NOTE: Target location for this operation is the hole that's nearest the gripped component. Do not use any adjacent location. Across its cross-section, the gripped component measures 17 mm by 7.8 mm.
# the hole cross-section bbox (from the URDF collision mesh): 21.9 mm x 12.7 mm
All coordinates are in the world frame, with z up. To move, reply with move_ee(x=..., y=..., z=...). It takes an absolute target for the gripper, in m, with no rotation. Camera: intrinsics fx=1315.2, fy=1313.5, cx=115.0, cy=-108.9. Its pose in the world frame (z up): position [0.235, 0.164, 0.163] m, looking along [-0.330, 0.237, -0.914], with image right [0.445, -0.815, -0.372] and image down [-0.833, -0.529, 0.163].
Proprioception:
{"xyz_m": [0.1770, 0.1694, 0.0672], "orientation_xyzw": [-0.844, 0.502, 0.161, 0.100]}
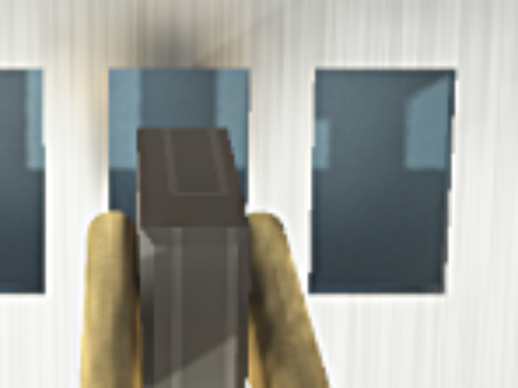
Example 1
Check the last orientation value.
[-0.844, 0.502, 0.161, 0.100]

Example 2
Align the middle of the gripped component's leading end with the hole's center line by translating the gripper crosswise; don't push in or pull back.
move_ee(x=0.1779, y=0.1699, z=0.0672)
